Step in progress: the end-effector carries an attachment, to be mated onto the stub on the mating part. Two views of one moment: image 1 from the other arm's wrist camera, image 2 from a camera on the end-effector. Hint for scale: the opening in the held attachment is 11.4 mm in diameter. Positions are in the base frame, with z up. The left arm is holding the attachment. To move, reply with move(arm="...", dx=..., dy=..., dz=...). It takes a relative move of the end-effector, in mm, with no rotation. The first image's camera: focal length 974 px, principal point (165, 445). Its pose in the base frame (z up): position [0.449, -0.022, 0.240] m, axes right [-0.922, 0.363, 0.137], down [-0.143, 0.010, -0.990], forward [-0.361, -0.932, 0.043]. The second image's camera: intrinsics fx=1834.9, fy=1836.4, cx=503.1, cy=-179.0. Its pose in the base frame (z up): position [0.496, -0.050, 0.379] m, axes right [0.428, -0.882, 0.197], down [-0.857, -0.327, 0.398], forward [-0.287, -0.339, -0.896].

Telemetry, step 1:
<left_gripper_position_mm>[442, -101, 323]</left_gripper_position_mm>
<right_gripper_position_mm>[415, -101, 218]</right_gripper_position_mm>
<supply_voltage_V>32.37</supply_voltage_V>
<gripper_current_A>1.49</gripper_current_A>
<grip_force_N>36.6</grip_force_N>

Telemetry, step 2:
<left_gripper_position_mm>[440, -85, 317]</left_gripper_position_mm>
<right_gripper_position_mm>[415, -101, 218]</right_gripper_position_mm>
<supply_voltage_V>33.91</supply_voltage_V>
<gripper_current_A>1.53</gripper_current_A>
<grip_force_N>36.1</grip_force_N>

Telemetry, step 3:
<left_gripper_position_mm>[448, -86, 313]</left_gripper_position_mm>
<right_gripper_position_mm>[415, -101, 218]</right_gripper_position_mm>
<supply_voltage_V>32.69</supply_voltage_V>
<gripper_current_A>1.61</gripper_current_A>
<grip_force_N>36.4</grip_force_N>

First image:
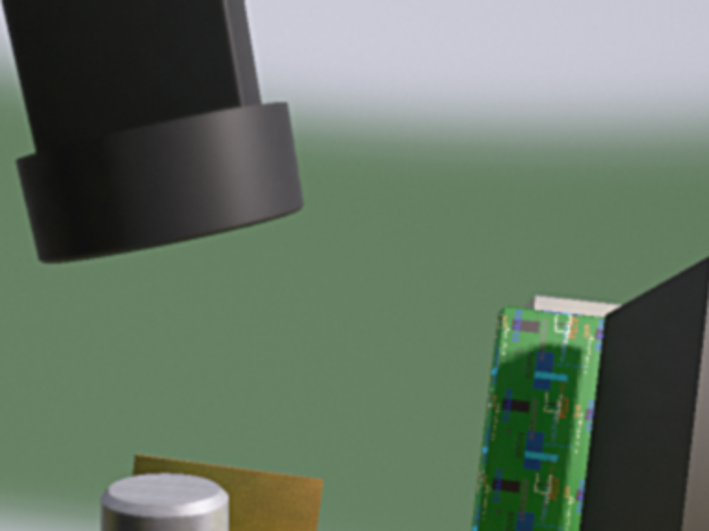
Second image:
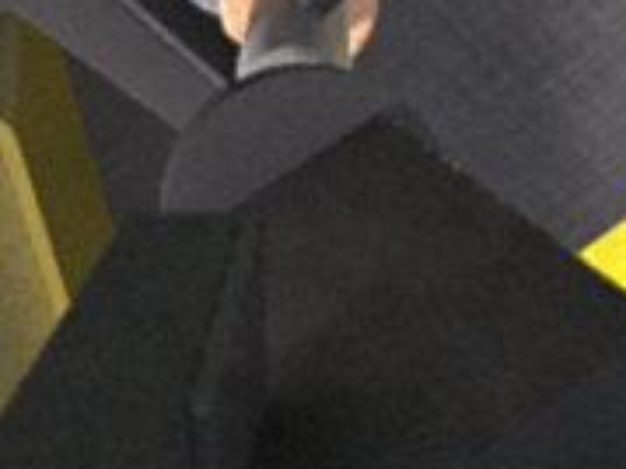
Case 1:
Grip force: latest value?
36.4 N
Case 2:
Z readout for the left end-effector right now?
313 mm
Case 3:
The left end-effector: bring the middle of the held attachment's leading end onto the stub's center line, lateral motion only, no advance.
move(arm="left", dx=1, dy=1, dz=-1)
